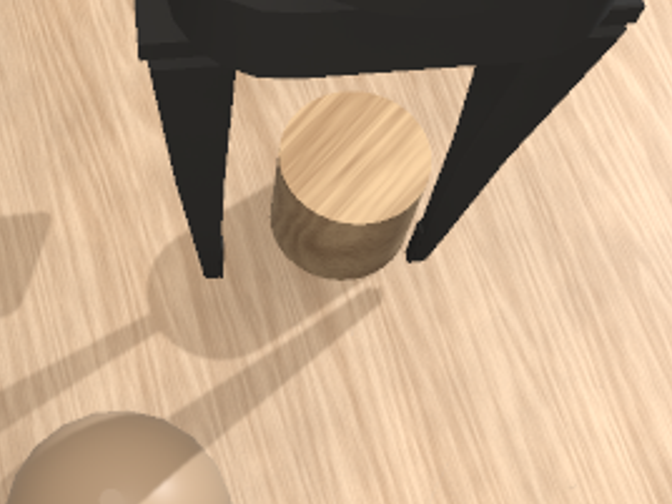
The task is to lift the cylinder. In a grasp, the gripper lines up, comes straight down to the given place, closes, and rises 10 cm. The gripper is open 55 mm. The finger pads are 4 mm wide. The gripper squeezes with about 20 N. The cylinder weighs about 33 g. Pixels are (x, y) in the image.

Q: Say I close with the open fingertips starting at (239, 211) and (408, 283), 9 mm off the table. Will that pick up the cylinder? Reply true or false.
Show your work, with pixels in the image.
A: Way in: clear.
The fingers overlap it by 29 mm from their tips.
They only catch its edge, so the first finger pushes it aside.
Answer: false
